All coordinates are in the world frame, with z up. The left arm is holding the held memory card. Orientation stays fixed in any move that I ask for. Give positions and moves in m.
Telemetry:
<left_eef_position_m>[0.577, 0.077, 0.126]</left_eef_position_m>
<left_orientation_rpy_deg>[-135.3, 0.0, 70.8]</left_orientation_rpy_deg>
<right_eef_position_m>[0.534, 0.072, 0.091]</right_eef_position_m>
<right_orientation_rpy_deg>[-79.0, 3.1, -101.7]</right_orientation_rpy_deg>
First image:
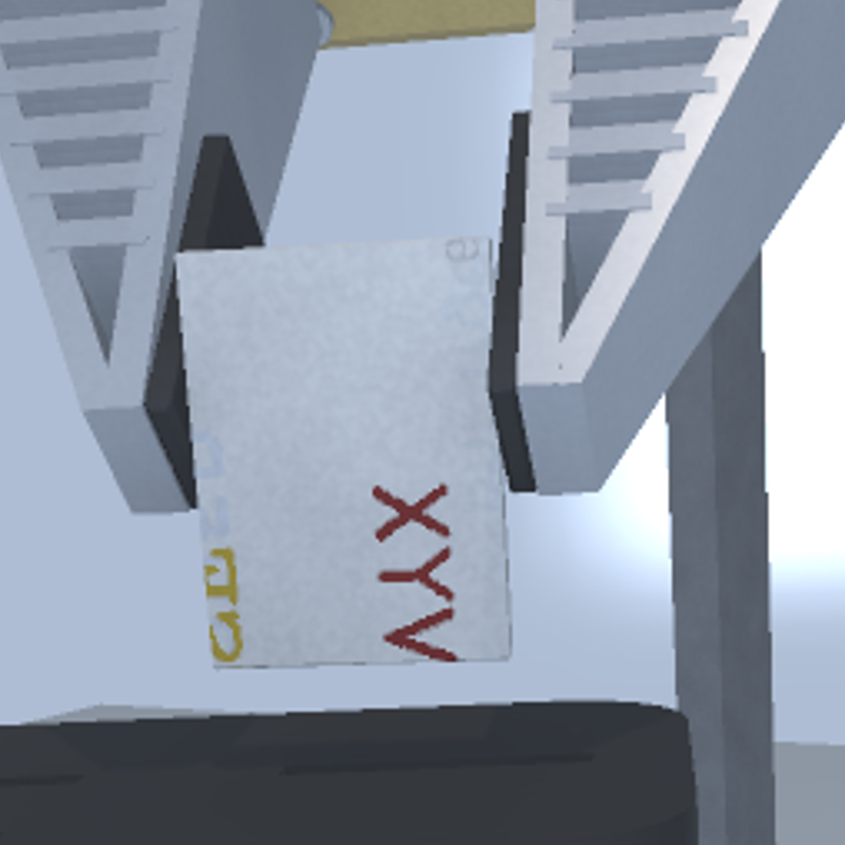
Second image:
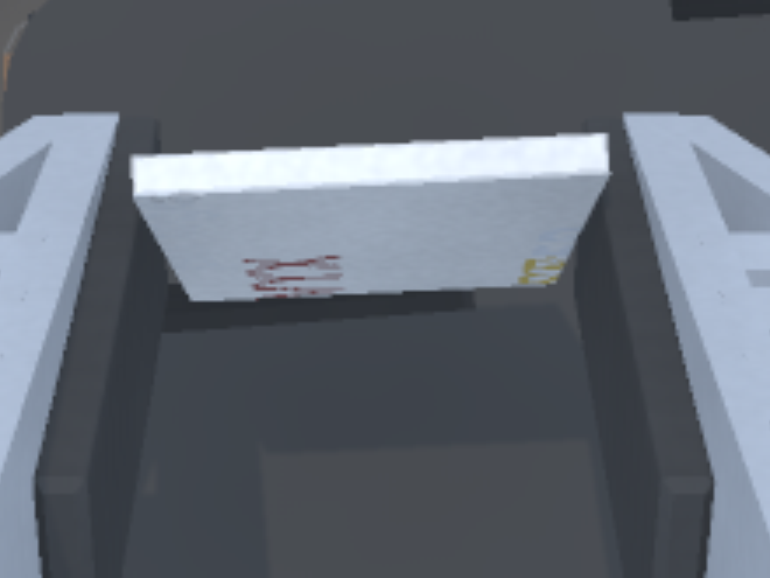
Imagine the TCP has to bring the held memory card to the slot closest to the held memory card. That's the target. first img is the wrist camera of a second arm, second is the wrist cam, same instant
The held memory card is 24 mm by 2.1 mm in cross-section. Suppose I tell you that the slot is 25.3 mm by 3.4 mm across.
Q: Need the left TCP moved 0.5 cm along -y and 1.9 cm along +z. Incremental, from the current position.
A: [0.000, -0.005, 0.019]
